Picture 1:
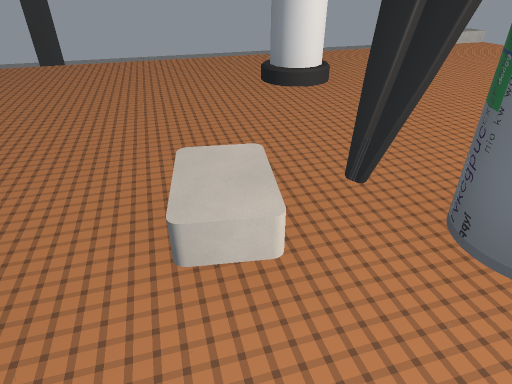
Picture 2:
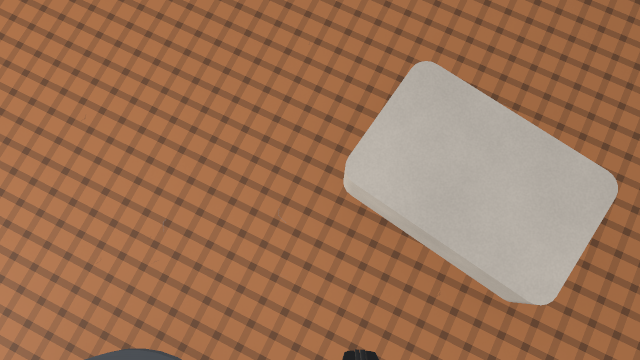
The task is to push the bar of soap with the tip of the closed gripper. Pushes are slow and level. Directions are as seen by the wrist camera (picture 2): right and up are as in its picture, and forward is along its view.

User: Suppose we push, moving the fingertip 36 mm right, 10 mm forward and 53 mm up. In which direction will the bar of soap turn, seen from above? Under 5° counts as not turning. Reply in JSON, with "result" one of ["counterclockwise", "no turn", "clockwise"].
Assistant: {"result": "no turn"}

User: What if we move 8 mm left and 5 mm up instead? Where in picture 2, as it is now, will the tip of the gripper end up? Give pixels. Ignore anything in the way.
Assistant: [334, 344]
